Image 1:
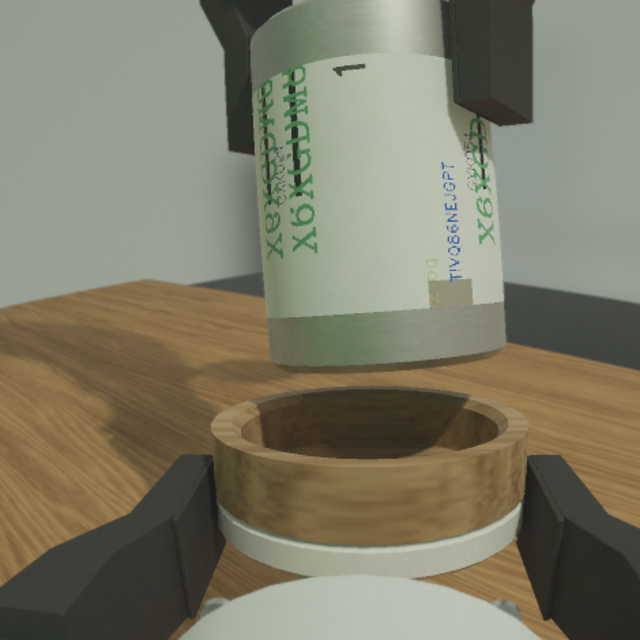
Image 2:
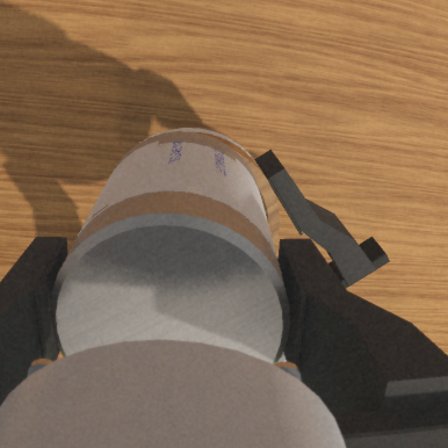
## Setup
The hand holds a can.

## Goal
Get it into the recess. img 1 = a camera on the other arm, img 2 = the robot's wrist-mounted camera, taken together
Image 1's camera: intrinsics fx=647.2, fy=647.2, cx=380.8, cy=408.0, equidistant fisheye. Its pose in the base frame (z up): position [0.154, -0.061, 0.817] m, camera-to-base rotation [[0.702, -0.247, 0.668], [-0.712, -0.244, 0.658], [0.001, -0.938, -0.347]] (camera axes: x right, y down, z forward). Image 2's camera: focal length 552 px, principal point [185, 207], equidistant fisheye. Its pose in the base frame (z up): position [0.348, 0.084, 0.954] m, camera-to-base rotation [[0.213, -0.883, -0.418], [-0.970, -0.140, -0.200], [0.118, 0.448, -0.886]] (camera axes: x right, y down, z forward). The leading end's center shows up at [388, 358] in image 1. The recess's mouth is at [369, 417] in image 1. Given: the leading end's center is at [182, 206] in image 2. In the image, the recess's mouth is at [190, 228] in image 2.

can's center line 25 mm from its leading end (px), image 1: [381, 255]
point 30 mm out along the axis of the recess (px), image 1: [369, 284]
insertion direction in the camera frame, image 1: [0.00, 0.97, 0.23]
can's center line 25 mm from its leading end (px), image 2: [179, 233]
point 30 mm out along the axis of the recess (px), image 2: [196, 262]
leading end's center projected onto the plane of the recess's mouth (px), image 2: [181, 195]
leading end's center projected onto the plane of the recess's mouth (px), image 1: [388, 403]
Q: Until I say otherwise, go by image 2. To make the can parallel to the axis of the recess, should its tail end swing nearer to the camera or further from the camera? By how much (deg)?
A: 1° further
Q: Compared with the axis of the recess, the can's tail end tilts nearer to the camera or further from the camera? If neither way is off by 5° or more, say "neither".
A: neither
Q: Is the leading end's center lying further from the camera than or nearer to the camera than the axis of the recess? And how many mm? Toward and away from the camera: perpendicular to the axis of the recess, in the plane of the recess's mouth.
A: 14.4 mm nearer
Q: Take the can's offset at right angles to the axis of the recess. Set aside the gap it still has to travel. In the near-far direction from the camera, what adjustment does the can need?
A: Move it farther from the camera.
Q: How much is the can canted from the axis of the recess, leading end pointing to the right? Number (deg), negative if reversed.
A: 5
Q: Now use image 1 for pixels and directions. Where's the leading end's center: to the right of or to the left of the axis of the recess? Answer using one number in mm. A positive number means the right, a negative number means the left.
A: 4.5
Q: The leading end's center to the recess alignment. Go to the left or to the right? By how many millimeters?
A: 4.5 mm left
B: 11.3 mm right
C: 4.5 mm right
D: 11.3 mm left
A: A
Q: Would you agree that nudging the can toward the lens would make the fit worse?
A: No
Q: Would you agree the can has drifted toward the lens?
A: No
